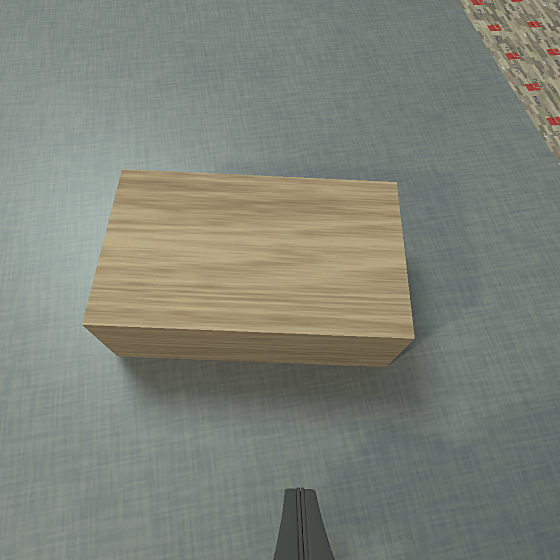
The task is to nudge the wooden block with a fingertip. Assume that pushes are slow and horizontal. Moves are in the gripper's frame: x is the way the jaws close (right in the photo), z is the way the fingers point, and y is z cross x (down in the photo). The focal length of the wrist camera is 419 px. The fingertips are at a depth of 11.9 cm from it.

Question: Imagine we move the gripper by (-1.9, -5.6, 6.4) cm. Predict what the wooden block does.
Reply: It slides along with almost no turn.

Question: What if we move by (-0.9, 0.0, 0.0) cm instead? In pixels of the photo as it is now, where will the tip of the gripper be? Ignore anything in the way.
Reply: (266, 495)

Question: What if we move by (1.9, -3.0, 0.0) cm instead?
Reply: (380, 413)
